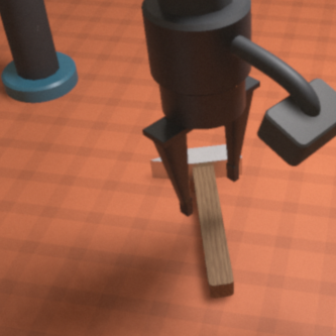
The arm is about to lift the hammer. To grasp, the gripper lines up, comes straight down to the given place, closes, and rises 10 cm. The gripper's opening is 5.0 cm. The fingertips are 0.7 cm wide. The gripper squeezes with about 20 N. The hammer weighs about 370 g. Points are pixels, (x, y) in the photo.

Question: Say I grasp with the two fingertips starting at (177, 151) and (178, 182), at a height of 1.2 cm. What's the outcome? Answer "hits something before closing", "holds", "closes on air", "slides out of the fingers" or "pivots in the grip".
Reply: holds
